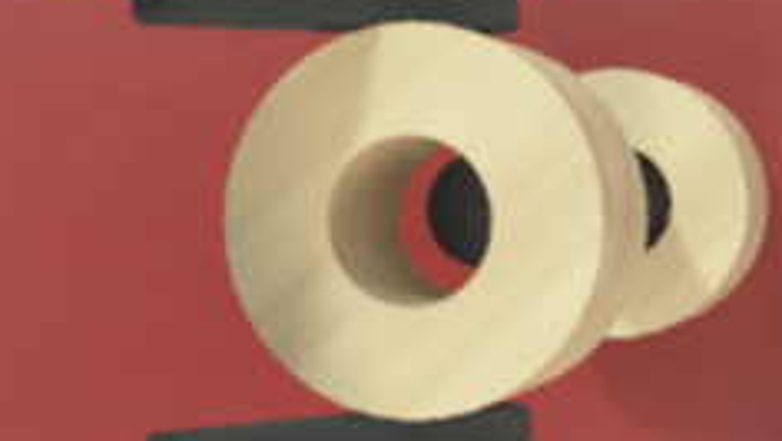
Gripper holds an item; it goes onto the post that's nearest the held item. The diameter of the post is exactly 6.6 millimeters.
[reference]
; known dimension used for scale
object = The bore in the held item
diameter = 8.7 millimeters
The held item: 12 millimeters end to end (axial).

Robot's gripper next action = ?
It's lined up and straight, so guide it straight on.
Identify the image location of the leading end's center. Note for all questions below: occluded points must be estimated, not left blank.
(473,219)
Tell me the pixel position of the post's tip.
(482,209)
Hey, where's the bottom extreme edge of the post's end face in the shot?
(485,268)
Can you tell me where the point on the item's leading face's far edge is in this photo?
(307,228)
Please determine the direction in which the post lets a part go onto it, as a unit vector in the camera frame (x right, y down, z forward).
[0.23, -0.03, 0.97]
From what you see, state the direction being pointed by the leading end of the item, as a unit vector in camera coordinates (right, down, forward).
[0.23, -0.02, 0.97]
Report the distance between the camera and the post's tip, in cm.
10.6 cm
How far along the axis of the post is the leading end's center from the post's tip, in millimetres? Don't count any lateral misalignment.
0 mm
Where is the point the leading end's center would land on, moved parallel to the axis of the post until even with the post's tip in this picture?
(475,219)
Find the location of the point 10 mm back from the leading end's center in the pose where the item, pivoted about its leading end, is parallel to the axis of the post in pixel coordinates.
(418,222)
